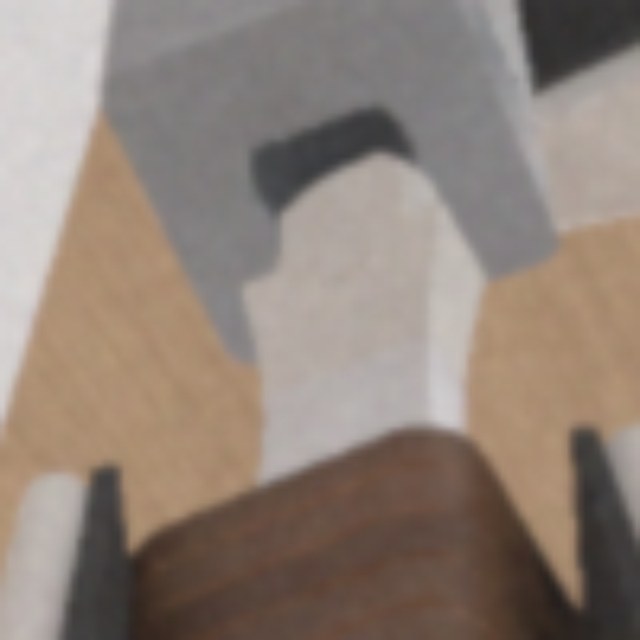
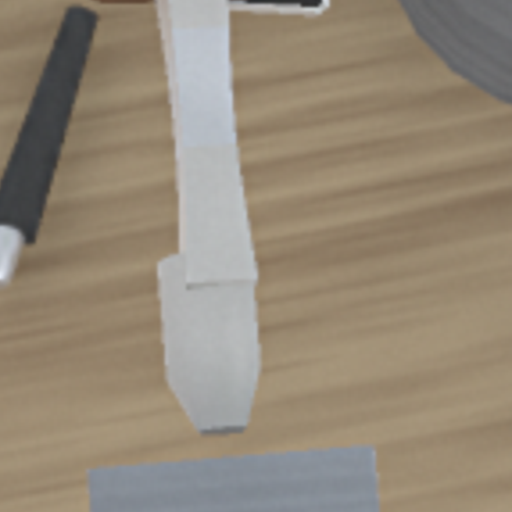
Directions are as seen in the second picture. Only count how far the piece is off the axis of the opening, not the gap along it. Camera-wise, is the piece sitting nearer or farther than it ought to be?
nearer
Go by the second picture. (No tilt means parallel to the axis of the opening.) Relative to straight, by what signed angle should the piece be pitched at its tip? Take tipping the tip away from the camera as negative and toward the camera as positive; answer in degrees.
-2°
